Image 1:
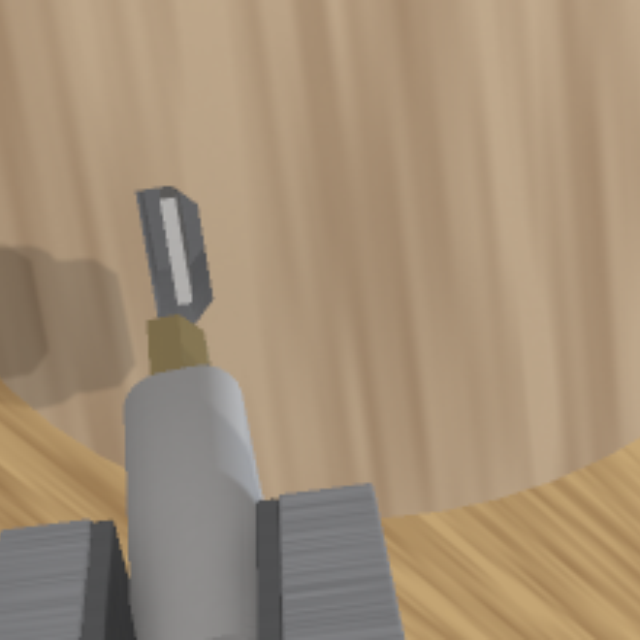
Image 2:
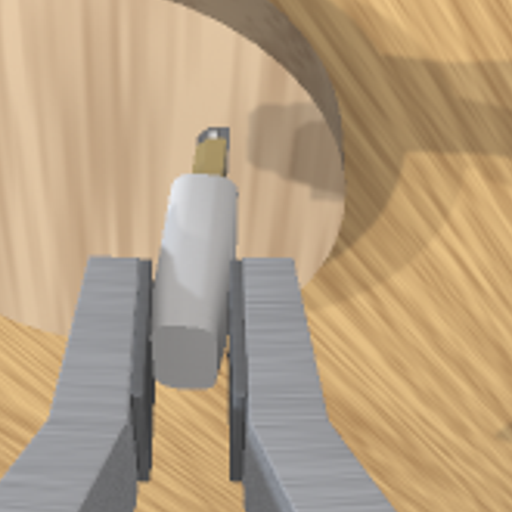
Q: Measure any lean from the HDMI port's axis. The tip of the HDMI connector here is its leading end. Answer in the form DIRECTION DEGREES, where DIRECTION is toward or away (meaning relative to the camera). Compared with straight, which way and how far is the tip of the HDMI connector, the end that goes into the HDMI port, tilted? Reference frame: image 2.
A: toward 2
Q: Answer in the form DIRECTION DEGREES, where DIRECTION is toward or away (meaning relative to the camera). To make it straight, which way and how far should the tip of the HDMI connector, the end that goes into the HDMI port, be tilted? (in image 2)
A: away 2
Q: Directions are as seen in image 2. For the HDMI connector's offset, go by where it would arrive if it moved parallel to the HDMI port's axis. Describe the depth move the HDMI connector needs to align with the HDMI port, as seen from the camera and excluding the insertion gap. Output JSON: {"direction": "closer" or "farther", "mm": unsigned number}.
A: {"direction": "farther", "mm": 6.3}
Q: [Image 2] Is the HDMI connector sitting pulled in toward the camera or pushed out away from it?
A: Pulled in toward the camera, 6.3 mm.
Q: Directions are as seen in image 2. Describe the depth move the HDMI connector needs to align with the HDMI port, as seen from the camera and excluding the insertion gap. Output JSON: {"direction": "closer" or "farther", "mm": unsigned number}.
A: {"direction": "farther", "mm": 6.3}
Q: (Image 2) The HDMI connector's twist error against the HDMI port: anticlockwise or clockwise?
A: The twist error is anticlockwise.
